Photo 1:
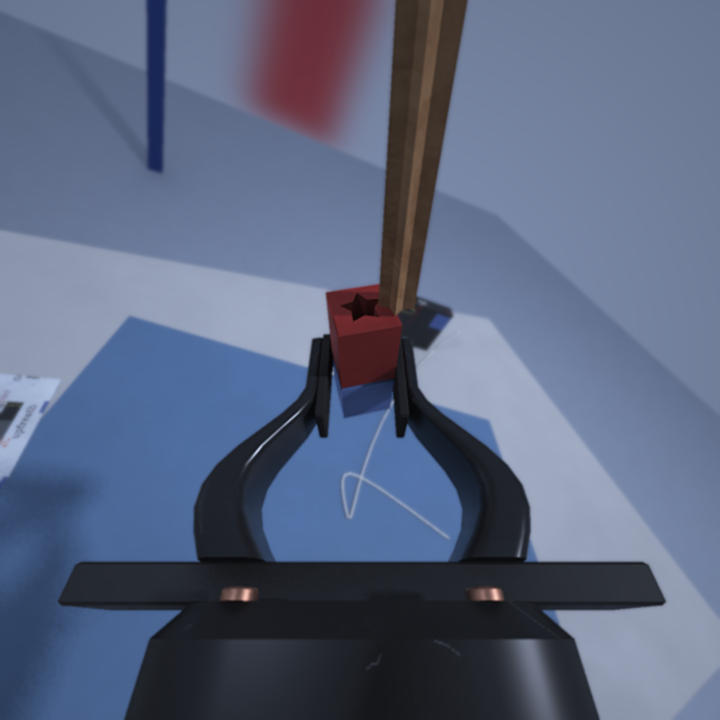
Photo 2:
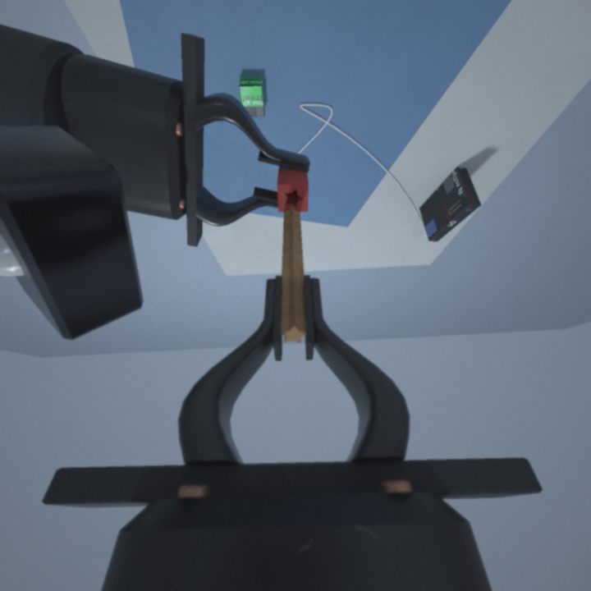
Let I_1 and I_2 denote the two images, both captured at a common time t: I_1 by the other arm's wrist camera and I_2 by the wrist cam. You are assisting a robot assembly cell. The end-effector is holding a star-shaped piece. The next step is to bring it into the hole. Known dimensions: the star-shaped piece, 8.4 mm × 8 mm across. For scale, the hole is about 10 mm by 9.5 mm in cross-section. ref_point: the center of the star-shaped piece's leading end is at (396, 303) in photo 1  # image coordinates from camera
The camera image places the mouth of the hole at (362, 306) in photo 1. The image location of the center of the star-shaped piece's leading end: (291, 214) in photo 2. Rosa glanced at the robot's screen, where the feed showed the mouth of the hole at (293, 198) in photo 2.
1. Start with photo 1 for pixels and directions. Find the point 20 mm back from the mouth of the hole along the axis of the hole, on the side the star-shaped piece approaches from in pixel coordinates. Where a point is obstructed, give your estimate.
(362, 226)
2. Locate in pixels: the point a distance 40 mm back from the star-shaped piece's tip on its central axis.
(421, 86)
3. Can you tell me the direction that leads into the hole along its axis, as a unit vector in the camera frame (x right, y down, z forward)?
[-0.01, 0.63, 0.78]
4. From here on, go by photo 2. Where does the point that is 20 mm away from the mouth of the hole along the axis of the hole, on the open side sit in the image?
(293, 217)
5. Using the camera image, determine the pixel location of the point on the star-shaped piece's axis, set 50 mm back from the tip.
(292, 274)
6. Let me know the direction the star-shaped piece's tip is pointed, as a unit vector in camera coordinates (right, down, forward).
[-0.02, -0.67, 0.74]
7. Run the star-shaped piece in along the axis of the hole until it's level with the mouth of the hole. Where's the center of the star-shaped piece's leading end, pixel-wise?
(291, 214)
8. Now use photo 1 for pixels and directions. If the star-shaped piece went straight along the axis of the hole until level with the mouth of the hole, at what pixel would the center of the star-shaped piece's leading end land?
(396, 303)
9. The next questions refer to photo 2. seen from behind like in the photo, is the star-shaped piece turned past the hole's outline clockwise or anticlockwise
anticlockwise
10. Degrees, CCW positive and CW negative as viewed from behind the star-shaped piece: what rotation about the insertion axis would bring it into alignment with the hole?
-14°
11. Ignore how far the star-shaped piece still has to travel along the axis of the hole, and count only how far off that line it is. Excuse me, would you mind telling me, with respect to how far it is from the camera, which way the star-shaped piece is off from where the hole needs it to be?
Too far from the camera
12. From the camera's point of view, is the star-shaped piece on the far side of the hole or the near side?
The far side
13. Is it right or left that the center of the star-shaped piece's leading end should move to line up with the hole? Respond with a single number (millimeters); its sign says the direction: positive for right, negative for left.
+0.7
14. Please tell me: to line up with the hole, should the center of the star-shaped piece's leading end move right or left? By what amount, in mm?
Right, 0.7 mm
